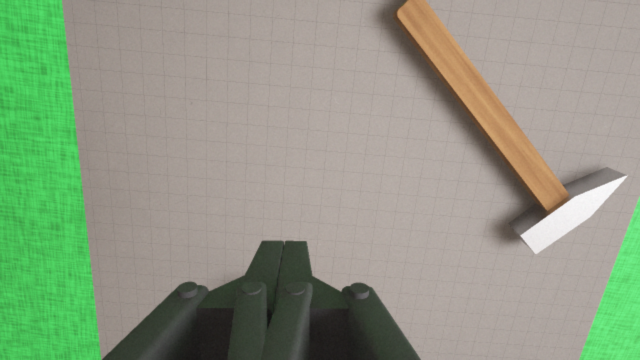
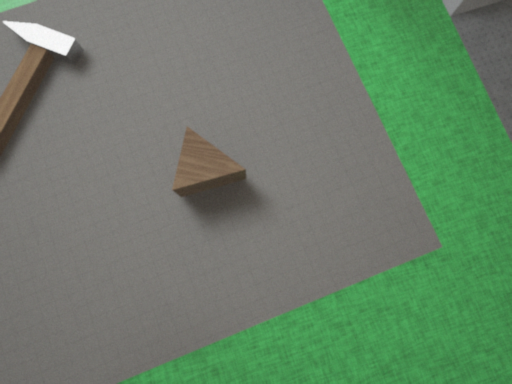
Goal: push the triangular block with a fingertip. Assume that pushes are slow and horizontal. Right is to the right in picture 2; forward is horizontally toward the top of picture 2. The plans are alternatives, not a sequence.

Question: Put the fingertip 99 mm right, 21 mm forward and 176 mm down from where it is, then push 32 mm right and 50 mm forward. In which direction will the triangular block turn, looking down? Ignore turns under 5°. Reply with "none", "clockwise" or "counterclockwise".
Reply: clockwise

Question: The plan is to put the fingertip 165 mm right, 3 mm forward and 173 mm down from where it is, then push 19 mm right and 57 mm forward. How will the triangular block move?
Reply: It slides, and turns counterclockwise by about 45° (seen from above).

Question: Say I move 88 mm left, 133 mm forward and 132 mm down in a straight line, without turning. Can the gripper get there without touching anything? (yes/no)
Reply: yes

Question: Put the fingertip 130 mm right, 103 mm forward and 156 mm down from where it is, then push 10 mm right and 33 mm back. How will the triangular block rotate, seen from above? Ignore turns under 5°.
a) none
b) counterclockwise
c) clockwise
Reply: b

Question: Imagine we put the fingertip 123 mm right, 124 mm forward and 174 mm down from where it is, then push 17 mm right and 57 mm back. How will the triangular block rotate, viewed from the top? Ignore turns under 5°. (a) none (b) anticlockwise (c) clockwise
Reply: b
